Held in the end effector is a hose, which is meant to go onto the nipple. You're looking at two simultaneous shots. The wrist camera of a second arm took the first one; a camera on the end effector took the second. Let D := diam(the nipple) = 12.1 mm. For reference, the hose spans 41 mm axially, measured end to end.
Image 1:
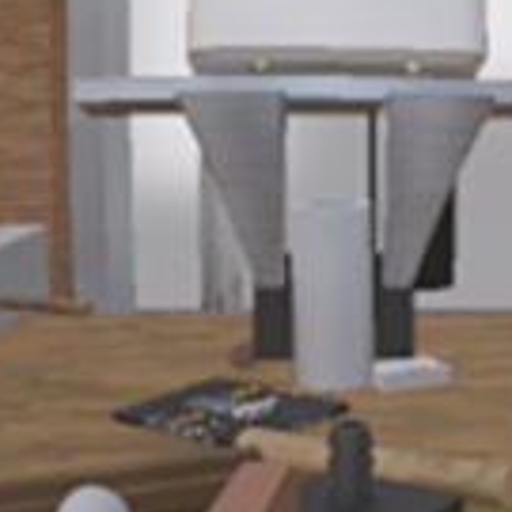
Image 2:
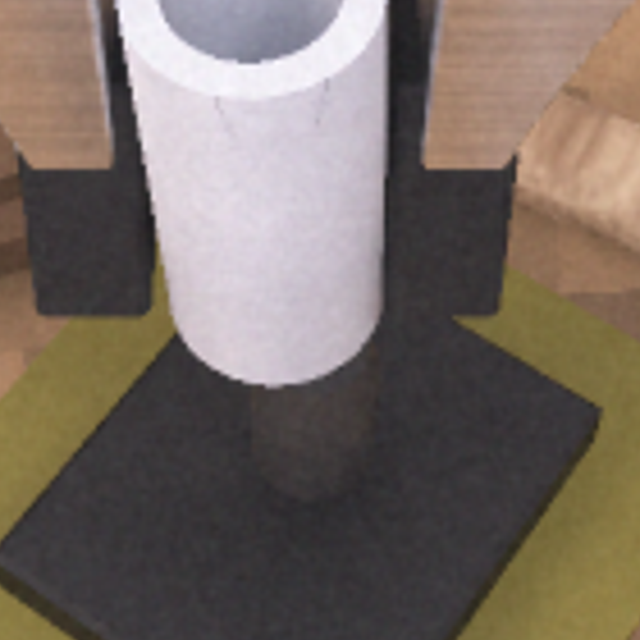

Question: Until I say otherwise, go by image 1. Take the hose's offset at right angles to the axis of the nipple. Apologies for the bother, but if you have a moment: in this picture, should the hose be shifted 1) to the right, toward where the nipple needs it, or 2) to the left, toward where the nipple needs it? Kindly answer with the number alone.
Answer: 1
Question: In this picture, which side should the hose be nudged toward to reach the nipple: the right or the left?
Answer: It should be nudged toward the right.
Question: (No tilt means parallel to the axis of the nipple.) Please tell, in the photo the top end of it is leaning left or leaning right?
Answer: left
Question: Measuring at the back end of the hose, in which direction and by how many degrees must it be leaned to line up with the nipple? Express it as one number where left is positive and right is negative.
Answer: -2°
